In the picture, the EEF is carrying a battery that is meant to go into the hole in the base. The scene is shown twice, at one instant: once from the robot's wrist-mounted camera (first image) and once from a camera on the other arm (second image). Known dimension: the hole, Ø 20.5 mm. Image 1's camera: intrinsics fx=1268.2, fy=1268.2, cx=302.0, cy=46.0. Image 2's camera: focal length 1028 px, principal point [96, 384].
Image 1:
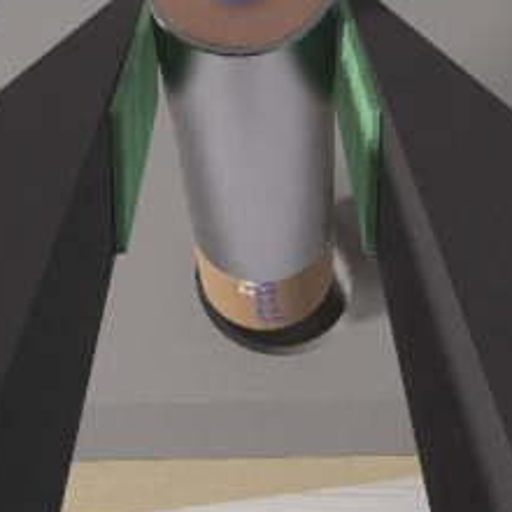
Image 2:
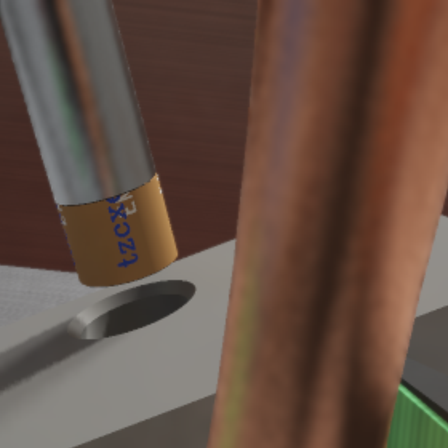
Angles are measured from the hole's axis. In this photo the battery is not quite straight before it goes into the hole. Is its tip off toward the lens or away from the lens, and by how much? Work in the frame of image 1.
Toward the lens, 2°

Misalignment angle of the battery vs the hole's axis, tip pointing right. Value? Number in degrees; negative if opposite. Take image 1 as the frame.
3

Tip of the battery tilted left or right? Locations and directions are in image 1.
Right

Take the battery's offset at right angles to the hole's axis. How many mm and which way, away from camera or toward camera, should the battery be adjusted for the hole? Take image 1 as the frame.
2.1 mm away from the camera.

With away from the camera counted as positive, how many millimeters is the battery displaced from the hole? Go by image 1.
-2.1 mm

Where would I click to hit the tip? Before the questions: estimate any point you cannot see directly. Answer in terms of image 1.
[267, 267]

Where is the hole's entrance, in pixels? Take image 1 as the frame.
[281, 272]

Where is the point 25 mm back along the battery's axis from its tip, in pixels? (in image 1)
[259, 179]

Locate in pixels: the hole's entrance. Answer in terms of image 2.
[130, 308]

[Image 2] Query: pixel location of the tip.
[128, 268]

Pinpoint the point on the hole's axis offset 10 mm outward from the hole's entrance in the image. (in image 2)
[113, 257]

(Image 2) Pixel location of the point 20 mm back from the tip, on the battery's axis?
[98, 160]

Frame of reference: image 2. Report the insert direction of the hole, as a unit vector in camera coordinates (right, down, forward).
[0.33, 0.88, 0.36]

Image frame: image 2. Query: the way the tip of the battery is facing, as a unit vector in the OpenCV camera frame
[0.27, 0.88, 0.39]

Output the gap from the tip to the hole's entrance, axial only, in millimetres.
6.6

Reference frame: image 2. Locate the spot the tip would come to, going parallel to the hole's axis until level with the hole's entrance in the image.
[140, 301]

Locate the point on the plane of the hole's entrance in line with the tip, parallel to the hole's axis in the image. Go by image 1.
[266, 286]
